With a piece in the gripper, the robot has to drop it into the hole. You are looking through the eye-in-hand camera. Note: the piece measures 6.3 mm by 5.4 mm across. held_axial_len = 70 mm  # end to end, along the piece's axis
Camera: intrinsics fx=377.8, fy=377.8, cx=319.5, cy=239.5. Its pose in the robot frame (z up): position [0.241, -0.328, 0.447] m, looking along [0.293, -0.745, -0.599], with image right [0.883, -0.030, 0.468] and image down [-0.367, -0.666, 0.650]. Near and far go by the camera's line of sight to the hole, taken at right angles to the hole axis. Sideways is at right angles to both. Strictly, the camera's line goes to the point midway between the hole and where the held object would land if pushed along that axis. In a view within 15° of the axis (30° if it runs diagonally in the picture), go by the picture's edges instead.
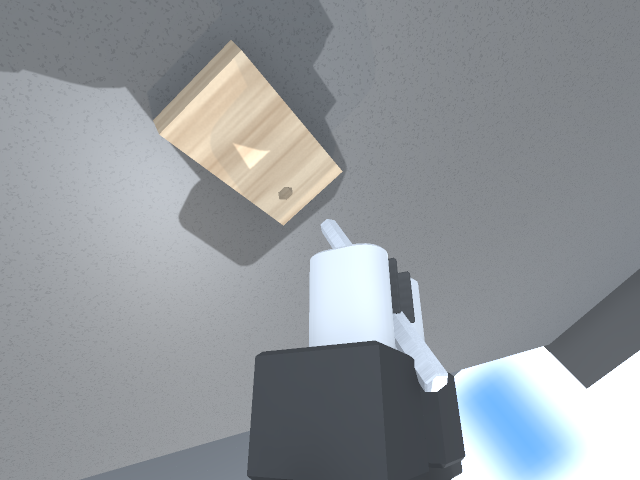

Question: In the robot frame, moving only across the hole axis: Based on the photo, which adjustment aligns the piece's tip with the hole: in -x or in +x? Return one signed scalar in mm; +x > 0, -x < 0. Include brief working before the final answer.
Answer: Move right ≈ -5.6 mm, along [0.92, 0.39, 0.00]
Move away from the camera ≈ 0.0 mm, along [0.39, -0.92, 0.00]
x: -5.6 × 0.92 + 0.0 × 0.39 = -5.2 mm
=> -5.2

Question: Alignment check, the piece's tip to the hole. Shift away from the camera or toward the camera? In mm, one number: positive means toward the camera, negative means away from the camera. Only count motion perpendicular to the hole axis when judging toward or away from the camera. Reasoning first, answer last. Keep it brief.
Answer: Tip at (327, 225), hole at (285, 193)
Gap along the axis ≈ 25.9 mm
Pushed straight in, it lands at (296, 185)
Its miss has a component of 0.0 px toward the camera
Scale that way ≈ 1.8 px/mm
Offset = 0.0 / 1.8 = 0.0 mm
=> 0.0

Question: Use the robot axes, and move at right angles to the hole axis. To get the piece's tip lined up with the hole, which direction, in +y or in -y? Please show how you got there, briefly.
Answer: Move right ≈ -5.6 mm, along [0.92, 0.39, 0.00]
Move away from the camera ≈ 0.0 mm, along [0.39, -0.92, 0.00]
y: -5.6 × 0.39 + 0.0 × -0.92 = -2.2 mm
=> -y

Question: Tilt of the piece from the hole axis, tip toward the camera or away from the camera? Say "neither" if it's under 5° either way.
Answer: Away

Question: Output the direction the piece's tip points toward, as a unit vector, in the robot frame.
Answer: [0.15, -0.26, -0.95]

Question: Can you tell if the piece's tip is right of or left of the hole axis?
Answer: Right

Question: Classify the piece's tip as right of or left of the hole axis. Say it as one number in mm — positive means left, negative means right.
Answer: -5.6

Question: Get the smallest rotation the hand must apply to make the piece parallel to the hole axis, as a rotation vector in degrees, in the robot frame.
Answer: [15, 9, 0]

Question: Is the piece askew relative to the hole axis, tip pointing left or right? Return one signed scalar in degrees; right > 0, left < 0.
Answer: 2

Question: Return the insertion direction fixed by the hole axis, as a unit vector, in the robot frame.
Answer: [0.00, 0.00, -1.00]
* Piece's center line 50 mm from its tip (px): (392, 318)
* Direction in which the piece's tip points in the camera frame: [-0.31, -0.50, 0.81]
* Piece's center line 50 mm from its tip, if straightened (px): (413, 337)
